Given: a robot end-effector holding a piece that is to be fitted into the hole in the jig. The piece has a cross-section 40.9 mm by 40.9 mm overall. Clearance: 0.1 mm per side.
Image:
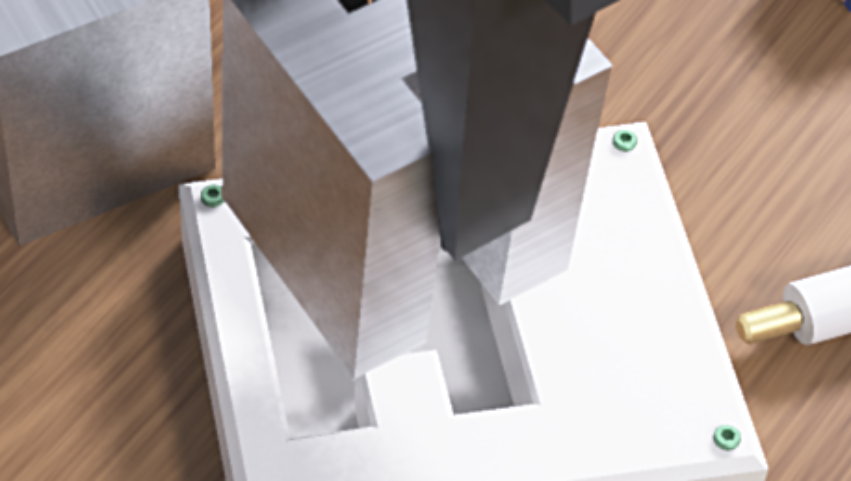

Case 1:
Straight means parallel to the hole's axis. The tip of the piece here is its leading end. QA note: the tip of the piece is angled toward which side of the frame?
Left
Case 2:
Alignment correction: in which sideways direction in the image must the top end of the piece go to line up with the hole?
Left
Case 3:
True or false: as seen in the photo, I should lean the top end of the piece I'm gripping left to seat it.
True
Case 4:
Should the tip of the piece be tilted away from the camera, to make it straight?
No
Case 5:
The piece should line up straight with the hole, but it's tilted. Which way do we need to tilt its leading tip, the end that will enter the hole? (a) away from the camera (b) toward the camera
b
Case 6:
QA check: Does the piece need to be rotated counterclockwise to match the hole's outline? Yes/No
No
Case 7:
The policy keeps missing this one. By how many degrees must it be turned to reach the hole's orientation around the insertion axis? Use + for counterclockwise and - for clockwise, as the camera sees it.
-22°
